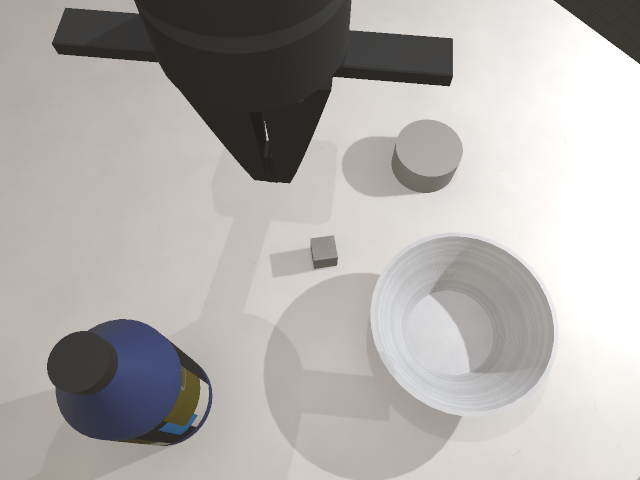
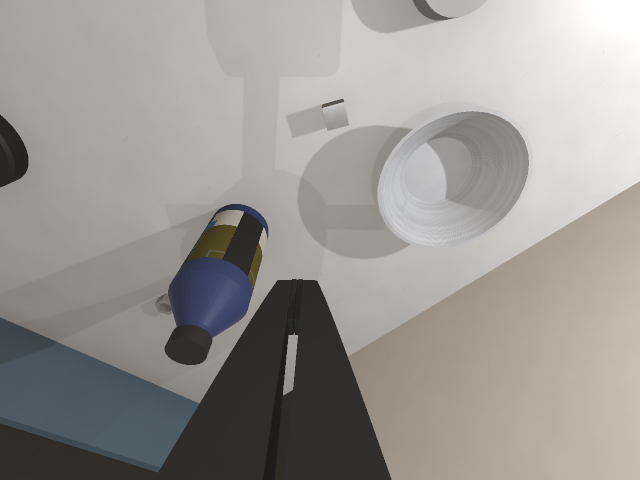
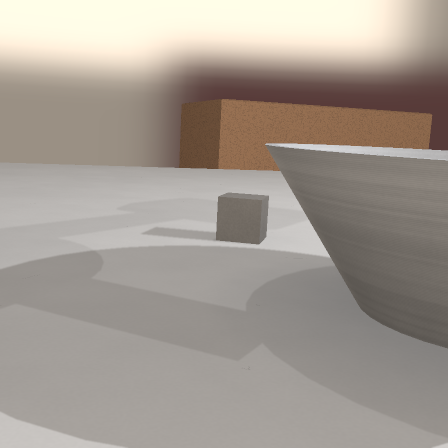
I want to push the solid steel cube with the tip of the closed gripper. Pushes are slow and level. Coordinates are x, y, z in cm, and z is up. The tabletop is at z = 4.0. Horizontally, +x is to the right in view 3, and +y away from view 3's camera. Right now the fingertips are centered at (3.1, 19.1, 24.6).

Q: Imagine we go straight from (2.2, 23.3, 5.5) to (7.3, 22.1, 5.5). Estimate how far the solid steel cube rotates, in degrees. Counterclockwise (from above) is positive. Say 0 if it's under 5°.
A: -44
